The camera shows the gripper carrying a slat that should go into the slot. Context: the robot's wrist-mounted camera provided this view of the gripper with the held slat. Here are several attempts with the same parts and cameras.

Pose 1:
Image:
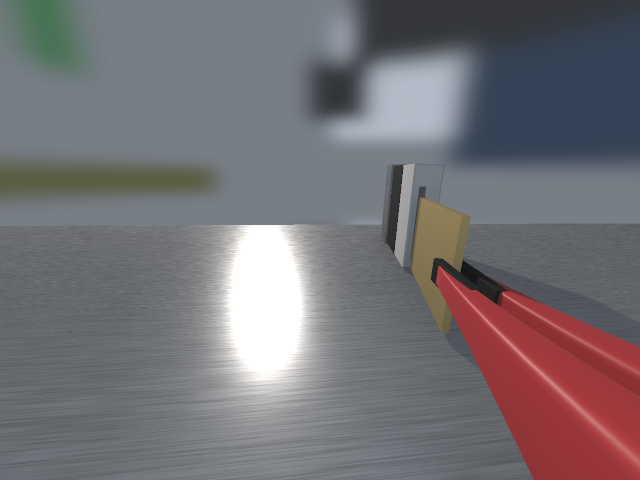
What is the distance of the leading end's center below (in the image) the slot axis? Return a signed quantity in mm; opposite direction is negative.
8.3
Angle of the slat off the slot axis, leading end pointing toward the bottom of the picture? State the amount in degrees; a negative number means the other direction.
-0.2
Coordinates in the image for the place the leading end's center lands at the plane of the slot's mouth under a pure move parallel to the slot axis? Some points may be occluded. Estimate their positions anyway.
(416, 233)

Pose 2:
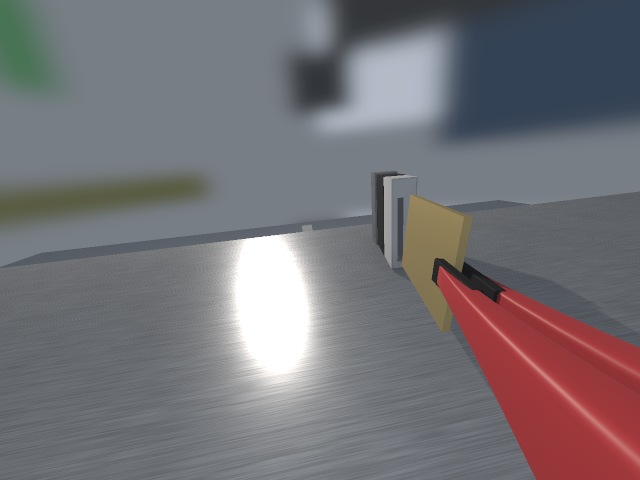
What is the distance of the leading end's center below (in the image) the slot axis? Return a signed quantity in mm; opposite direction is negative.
-7.2
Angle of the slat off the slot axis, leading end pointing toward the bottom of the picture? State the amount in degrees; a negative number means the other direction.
0.1
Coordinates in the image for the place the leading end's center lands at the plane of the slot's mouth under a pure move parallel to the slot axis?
(400, 224)

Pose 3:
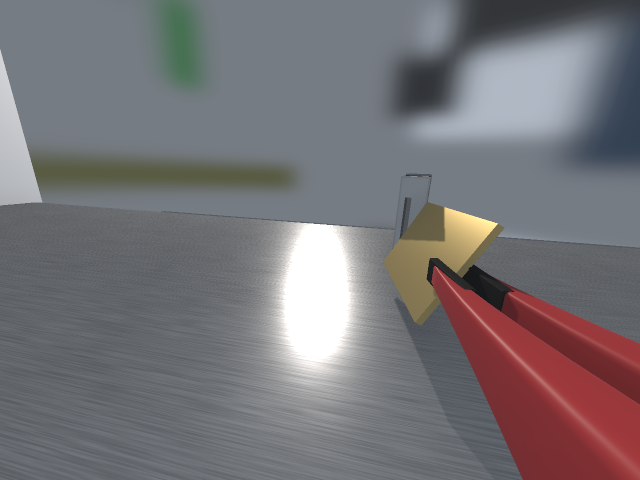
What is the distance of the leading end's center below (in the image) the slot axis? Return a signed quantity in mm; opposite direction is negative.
-1.7
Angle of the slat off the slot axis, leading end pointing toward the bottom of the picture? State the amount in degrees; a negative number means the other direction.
-0.2
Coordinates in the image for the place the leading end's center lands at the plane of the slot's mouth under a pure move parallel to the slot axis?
(406, 232)

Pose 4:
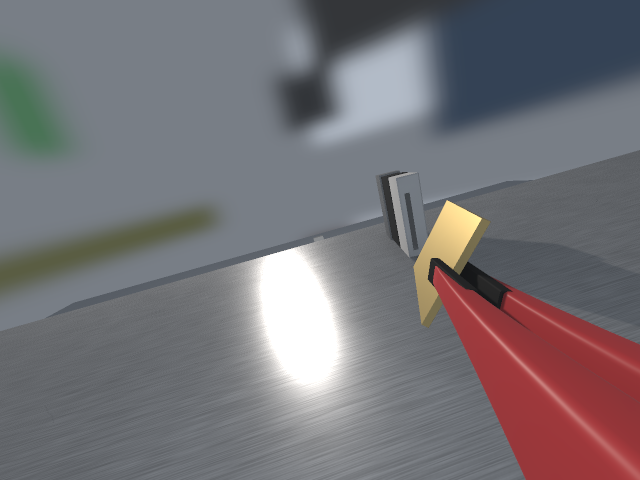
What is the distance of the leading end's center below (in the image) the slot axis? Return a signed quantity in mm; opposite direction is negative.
0.3
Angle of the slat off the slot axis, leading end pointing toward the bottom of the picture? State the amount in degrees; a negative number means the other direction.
0.4
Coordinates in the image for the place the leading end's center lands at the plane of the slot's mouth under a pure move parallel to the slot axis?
(411, 222)

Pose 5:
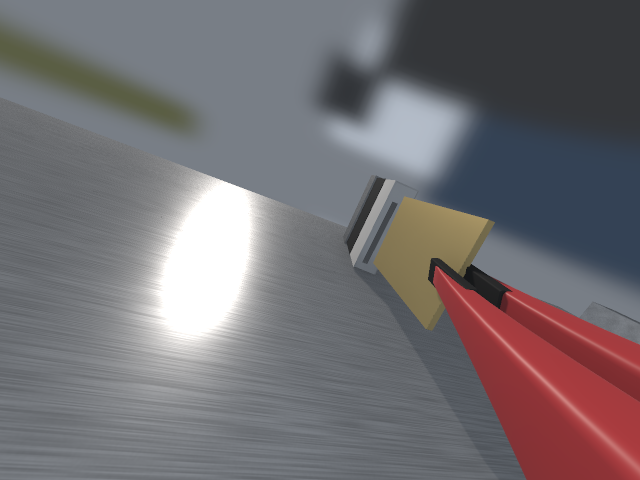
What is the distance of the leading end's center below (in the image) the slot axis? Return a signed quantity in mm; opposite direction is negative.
-7.6
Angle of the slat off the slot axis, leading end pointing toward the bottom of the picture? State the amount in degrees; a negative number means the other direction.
-1.3
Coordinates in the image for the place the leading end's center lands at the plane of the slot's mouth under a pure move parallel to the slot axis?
(385, 226)

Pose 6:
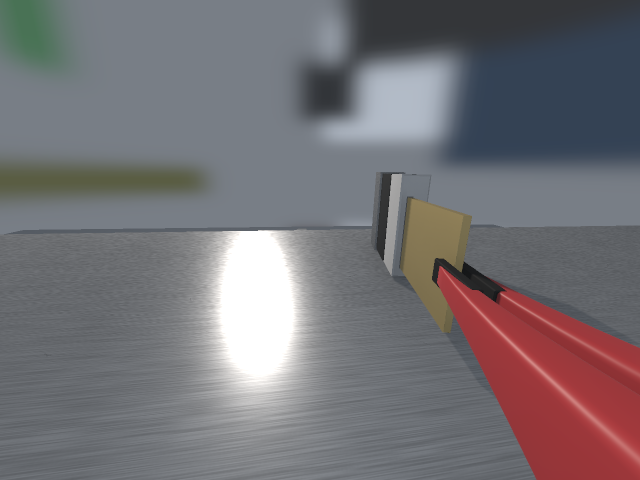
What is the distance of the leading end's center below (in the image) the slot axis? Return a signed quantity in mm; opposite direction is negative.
0.0
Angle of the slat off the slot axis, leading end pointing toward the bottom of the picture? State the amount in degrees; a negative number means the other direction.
0.0
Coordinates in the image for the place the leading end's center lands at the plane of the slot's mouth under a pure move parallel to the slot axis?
(405, 234)
